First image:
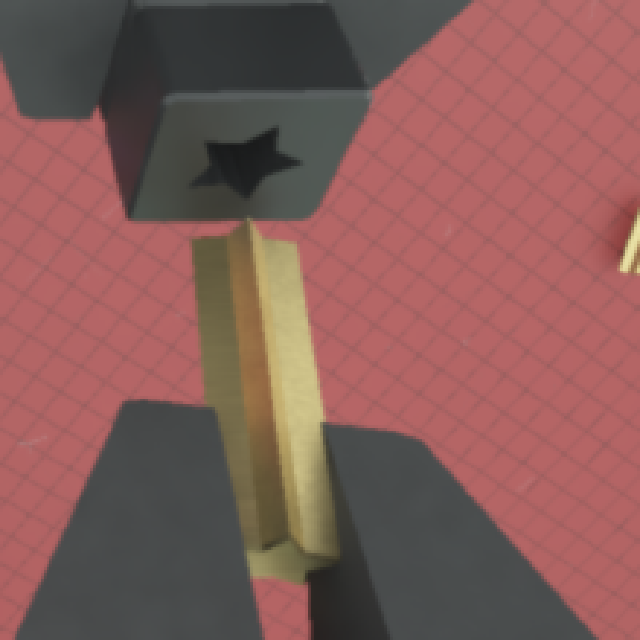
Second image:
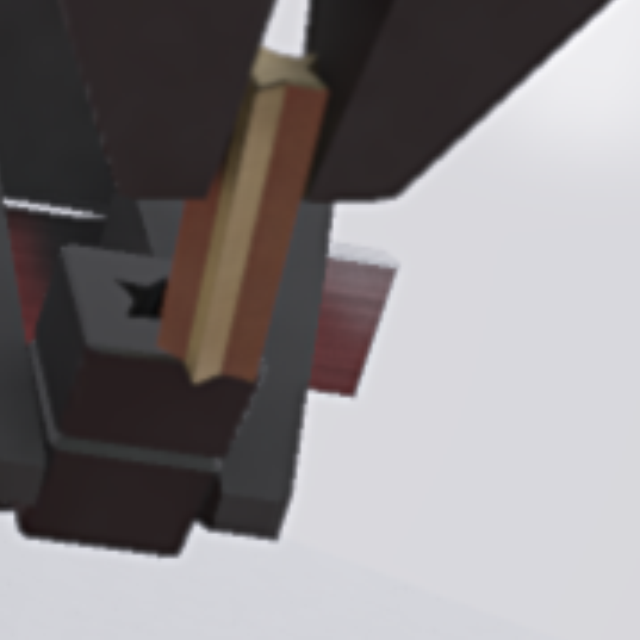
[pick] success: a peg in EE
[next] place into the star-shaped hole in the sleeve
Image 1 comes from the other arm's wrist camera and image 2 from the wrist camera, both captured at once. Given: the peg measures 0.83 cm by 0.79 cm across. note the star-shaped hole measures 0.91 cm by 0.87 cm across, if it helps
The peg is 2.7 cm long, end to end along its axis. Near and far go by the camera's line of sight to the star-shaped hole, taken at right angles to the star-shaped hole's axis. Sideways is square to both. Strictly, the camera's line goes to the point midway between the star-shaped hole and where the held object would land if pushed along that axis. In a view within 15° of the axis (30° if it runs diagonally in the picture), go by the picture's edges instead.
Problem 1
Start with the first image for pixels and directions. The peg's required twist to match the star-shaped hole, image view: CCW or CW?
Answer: CW
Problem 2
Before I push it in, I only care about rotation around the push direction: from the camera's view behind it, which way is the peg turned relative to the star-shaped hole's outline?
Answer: Counterclockwise
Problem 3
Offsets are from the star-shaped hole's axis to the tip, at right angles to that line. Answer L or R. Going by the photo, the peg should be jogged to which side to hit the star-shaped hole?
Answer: R
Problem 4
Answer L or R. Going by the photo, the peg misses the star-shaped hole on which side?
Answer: L
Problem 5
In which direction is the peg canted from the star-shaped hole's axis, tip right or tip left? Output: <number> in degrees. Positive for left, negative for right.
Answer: -8
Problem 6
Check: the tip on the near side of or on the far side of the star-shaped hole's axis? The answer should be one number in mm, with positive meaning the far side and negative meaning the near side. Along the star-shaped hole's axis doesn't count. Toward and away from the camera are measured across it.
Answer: 8.7
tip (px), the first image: (239, 247)
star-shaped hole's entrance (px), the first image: (244, 164)
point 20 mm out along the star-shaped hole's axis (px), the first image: (322, 388)
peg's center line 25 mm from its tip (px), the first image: (273, 534)
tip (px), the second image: (209, 356)
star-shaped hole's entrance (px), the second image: (161, 303)
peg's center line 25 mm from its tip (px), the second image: (268, 90)
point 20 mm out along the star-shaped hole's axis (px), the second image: (239, 109)
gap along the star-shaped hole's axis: 1.6 mm
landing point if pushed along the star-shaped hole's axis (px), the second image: (202, 371)
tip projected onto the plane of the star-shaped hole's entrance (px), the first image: (234, 232)
